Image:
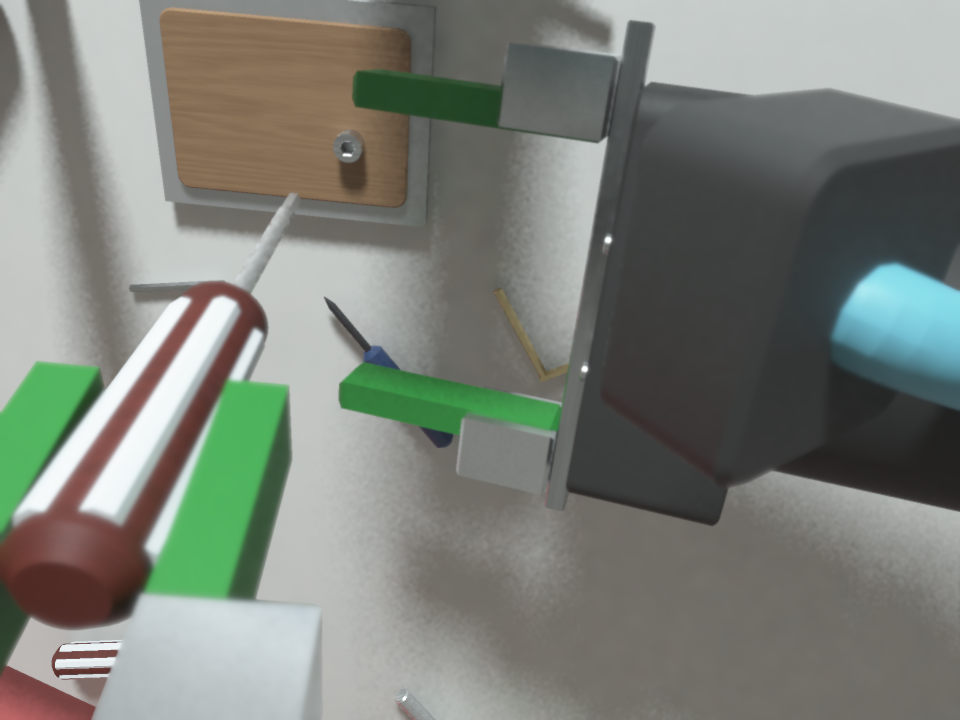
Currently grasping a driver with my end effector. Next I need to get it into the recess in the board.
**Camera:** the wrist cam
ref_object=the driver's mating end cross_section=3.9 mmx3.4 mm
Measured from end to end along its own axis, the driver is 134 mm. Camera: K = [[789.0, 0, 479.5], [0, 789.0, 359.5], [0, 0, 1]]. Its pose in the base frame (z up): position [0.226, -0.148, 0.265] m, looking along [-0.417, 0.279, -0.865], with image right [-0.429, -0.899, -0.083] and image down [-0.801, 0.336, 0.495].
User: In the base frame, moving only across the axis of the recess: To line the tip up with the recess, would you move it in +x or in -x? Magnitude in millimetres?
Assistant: -x, 2.2 mm
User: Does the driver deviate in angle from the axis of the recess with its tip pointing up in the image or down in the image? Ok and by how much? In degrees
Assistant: up, 1°
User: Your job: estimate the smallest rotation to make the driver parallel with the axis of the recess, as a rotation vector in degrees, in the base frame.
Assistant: [-5, 3, 0]
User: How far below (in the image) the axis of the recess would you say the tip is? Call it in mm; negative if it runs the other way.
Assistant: -2.5
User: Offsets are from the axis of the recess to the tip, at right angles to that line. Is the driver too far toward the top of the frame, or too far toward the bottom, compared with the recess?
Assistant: Too far toward the top
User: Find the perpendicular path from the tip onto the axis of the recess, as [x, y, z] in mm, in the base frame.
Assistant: [-2.2, 1.2, 0.0]
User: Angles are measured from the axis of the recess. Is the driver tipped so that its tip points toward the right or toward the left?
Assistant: Its tip points toward the left.
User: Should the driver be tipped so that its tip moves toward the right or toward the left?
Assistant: Its tip should move toward the right.
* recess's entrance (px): [347, 148]
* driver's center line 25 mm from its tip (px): [273, 235]
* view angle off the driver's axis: 22°
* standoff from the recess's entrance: 59.2 mm
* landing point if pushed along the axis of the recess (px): [346, 140]
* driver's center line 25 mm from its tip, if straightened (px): [262, 234]
